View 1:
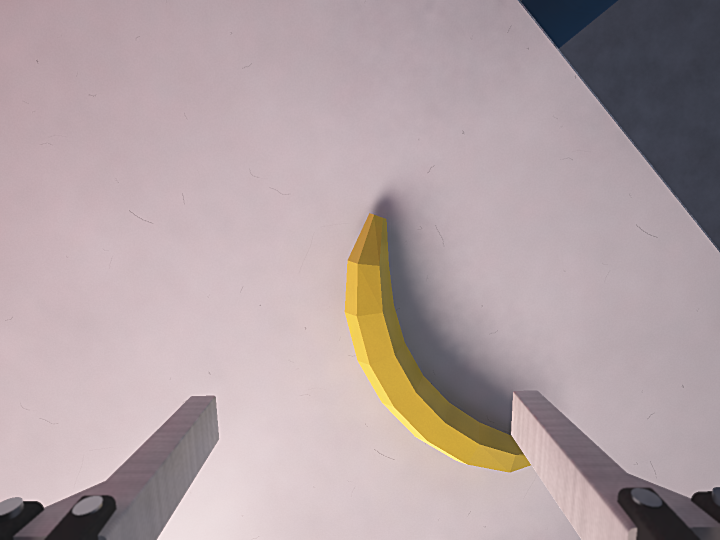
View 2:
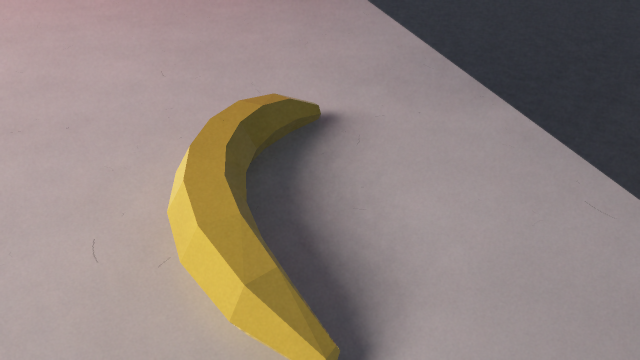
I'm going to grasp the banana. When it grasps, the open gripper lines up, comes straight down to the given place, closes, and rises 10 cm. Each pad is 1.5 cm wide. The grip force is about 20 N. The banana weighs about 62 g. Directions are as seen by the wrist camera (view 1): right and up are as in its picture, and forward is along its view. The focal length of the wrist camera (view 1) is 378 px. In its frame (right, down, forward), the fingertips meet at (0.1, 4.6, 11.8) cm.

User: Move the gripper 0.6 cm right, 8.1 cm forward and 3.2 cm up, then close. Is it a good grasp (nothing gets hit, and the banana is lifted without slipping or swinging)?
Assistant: Yes
